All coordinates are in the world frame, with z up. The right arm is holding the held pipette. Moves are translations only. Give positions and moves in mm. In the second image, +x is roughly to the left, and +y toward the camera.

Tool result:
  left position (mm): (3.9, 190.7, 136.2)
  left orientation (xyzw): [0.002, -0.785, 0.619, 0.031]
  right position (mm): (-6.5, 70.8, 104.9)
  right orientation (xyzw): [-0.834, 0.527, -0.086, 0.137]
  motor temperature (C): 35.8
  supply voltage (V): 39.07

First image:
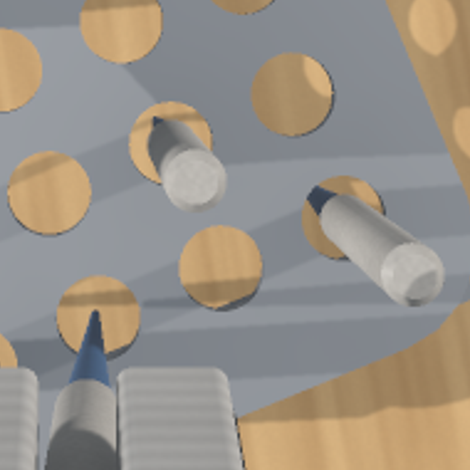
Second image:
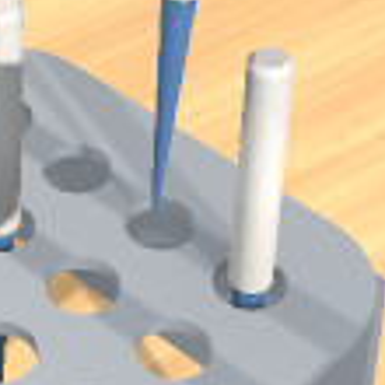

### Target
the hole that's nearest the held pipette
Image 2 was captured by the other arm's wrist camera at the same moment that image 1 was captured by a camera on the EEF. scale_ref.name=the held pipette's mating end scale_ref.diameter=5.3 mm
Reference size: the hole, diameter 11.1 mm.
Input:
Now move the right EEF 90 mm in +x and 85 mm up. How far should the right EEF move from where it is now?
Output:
(90.0, 0.0, 85.0)
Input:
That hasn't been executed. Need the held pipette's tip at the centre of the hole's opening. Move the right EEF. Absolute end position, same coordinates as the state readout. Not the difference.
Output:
(-7.6, 69.8, 101.0)
